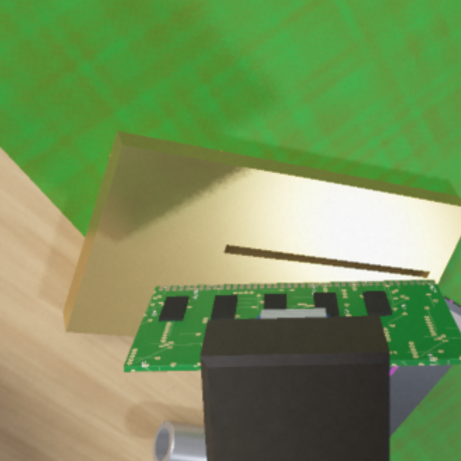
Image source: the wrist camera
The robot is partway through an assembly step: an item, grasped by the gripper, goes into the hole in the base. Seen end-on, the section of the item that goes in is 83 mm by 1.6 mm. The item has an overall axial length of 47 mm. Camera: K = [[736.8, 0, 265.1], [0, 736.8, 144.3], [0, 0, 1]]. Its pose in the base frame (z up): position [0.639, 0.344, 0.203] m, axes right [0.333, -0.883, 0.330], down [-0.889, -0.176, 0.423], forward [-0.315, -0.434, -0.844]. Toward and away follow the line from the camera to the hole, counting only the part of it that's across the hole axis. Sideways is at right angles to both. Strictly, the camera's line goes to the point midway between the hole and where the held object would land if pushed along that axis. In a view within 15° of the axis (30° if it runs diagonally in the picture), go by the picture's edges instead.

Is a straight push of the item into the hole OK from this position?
Not yet. Tilt the item's rear end 11 degrees to the right and 22 degrees further from the camera, pivoting on its leading end. Roll it 21 degrees clockwise, as seen from its rear end. Move the item 14.6 mm to the right and 27.6 mm further from the camera. Then push it straight in.
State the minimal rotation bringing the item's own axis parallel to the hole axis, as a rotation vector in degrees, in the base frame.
[24, -6, 0]
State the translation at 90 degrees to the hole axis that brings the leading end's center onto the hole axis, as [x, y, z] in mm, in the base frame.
[-6.7, -30.5, 0.0]
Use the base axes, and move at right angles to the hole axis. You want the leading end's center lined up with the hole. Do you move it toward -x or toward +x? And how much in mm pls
-x, 6.7 mm
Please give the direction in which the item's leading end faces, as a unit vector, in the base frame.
[-0.10, -0.40, -0.91]
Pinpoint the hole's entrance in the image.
(334, 262)
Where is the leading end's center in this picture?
(294, 284)
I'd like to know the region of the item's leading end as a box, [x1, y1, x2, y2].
[162, 278, 427, 290]
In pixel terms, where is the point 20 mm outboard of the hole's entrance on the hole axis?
(359, 296)
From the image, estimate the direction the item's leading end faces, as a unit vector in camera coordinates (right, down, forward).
[0.02, -0.23, 0.97]
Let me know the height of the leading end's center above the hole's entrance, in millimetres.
27.6 mm
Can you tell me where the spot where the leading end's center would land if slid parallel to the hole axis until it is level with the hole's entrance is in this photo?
(264, 235)
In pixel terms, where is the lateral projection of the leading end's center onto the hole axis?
(369, 311)
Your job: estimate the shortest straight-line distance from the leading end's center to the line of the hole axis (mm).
31.2 mm
